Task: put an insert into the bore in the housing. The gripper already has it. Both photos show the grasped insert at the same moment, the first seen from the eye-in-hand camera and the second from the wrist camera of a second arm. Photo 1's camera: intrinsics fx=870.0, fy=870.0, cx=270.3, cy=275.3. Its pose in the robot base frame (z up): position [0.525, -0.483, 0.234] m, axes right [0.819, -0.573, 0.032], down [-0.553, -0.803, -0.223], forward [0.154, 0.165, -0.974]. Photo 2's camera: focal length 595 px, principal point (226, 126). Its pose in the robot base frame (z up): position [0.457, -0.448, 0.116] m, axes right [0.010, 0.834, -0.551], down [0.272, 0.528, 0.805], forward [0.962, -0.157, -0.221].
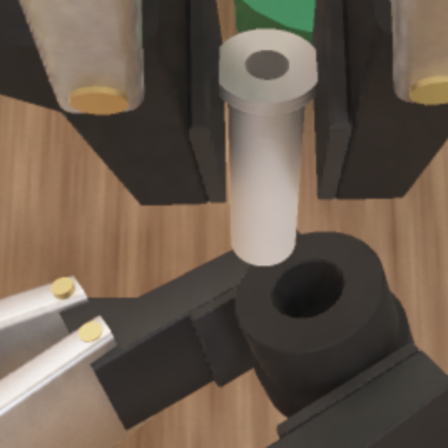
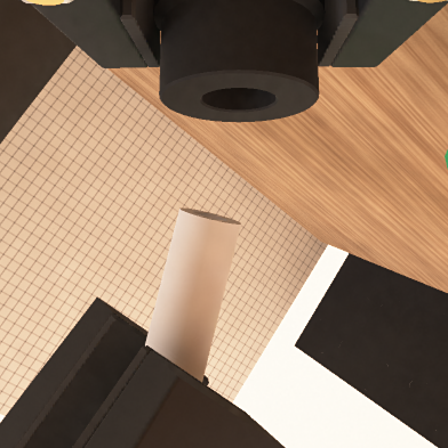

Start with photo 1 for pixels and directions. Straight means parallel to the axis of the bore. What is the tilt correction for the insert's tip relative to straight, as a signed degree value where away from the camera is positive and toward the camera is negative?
-11°

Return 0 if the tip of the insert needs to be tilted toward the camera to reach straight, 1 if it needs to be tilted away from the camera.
0

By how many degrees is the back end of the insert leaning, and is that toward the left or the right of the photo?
15°, toward the right.

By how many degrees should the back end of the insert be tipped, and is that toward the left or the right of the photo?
15°, toward the left.

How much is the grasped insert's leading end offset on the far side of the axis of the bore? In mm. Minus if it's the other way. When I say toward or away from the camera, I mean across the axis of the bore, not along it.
-5.4

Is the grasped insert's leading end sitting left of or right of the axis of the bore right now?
Left

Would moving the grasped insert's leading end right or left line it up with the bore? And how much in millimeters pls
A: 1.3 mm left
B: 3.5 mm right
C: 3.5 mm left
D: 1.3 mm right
B
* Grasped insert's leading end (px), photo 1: (263, 240)
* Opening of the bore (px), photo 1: (307, 287)
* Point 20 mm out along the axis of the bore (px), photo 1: (274, 207)
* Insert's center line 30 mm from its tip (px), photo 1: (266, 88)
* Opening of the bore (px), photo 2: (238, 100)
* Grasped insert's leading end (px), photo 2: (210, 215)
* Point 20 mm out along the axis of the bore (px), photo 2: (239, 221)
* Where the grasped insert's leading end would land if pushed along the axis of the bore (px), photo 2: (211, 91)
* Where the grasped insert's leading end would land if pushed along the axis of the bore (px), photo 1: (298, 318)

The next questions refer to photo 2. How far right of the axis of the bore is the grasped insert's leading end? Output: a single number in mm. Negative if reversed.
-4.4

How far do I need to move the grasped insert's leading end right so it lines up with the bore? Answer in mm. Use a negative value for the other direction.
4.4

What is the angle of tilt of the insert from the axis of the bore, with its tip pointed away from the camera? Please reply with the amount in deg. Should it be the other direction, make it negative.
-13
